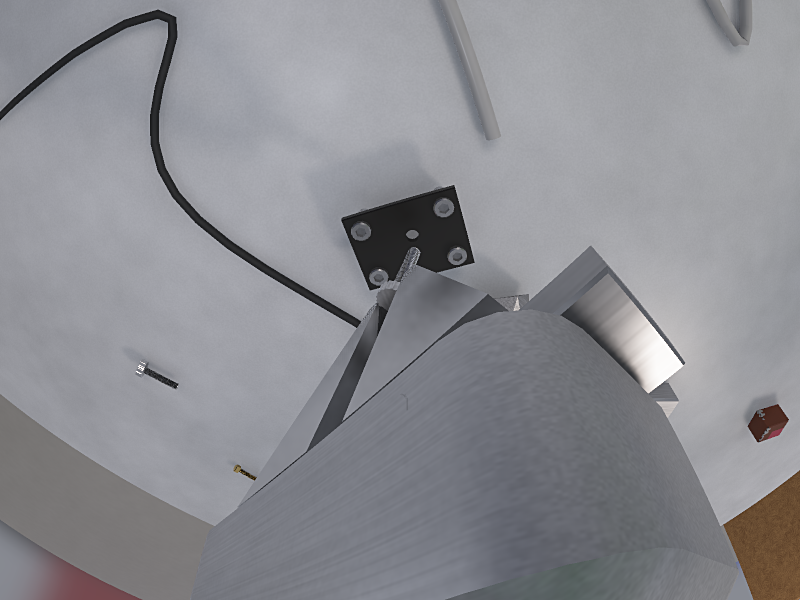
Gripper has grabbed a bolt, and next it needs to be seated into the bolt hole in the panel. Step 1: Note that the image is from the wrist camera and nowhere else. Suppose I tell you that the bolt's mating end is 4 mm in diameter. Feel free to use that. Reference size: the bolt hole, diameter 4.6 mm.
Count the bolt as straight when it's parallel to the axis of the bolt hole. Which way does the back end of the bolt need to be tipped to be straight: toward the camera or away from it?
The back end needs to be tipped toward the camera.
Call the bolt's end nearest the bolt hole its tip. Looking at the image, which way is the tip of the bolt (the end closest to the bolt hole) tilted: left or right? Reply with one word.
right
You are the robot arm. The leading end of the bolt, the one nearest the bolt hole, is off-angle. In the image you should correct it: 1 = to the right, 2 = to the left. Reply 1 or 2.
2
